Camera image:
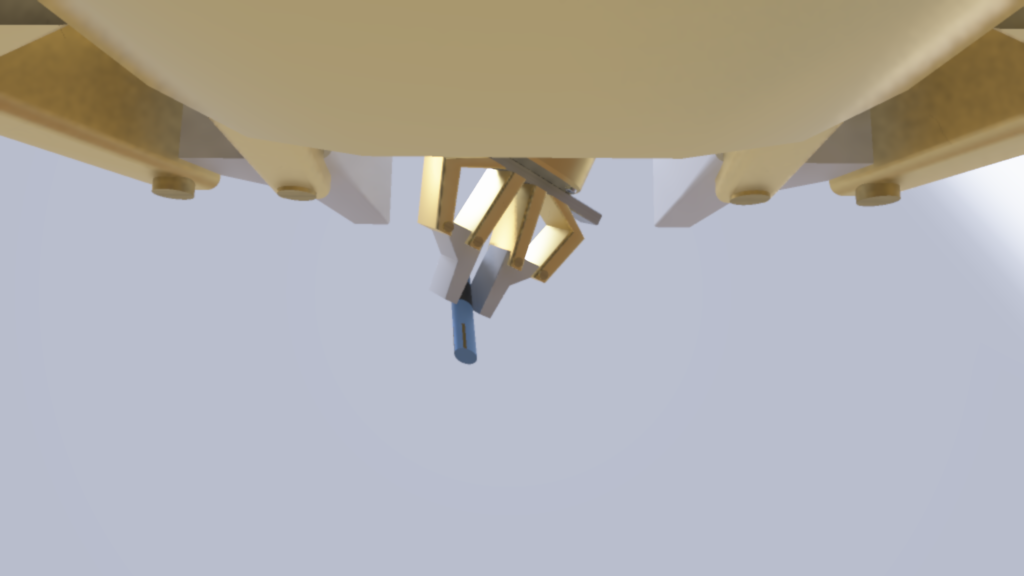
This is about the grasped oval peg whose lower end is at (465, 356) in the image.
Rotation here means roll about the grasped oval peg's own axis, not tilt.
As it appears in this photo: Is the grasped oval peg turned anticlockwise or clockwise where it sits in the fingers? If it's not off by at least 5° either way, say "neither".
Clockwise
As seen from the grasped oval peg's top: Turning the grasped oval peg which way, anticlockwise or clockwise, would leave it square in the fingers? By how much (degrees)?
Clockwise, 24°
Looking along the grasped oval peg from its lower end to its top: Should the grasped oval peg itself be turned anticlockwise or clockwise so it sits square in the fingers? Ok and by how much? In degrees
Anticlockwise, 24°
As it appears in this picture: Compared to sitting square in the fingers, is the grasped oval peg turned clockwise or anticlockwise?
Clockwise
